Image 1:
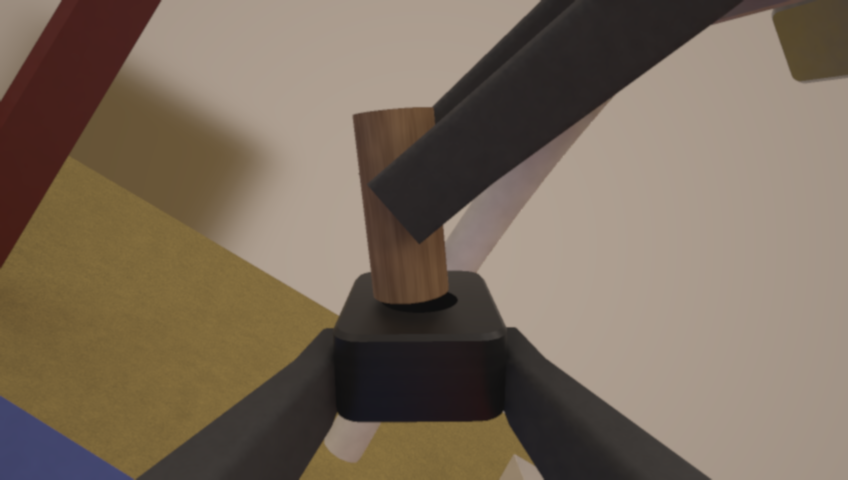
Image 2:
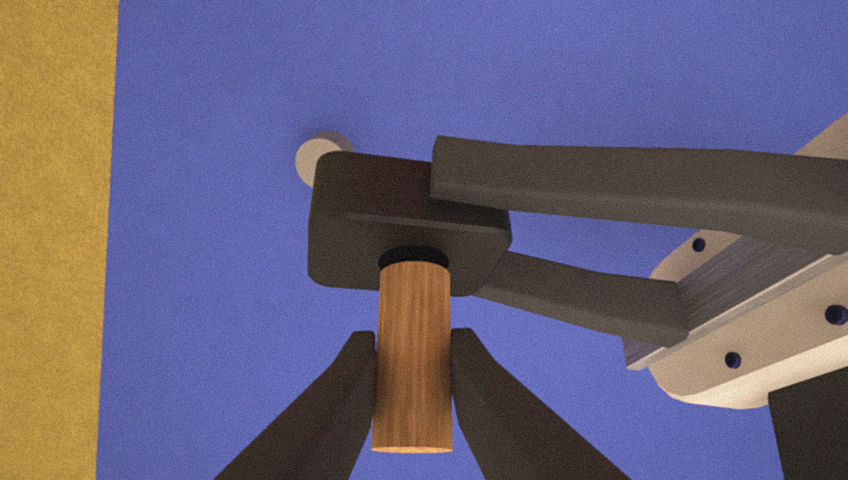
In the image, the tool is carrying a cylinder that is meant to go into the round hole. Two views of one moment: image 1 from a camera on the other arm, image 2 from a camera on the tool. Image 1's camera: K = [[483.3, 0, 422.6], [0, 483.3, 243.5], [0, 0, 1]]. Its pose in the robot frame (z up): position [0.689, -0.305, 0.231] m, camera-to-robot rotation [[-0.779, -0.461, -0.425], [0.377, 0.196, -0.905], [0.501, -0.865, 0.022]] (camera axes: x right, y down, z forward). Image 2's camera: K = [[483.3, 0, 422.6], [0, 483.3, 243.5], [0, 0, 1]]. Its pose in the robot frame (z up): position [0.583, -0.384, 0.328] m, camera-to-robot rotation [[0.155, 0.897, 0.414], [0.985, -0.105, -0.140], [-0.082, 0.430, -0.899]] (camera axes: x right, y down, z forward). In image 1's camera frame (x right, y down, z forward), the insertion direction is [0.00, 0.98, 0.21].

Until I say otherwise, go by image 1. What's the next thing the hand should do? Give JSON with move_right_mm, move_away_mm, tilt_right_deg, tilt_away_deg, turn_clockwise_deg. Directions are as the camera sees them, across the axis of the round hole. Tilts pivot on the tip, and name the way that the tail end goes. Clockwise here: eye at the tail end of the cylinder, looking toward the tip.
{"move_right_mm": 2.0, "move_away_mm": 0.7, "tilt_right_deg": 5, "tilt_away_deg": -1, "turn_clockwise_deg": 0}
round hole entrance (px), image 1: (419, 299)
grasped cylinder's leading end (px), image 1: (411, 291)
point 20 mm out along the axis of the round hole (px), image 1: (419, 214)
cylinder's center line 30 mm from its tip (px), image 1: (397, 158)
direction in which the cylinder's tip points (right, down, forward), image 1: [0.09, 0.97, 0.21]
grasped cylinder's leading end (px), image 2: (415, 275)
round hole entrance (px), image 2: (413, 263)
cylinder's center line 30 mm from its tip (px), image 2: (412, 401)
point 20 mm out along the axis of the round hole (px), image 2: (414, 341)
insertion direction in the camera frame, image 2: [-0.02, -0.85, 0.53]
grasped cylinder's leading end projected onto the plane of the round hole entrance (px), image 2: (415, 267)
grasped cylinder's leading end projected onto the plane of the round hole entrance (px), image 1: (411, 300)
